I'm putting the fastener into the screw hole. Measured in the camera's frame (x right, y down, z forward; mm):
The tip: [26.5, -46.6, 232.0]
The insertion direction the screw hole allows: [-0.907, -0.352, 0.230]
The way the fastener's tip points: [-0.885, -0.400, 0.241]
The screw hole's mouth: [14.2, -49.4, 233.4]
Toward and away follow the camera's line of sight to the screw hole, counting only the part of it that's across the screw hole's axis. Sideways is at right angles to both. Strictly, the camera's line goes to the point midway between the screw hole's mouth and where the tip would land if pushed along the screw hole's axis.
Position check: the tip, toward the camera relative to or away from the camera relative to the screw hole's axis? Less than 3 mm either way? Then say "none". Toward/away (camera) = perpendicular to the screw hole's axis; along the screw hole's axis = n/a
none
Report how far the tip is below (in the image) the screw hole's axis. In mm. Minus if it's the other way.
-1.4
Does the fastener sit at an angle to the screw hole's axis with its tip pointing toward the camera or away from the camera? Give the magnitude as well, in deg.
1.3 degrees away
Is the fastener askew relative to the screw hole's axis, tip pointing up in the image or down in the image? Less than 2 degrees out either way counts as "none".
up
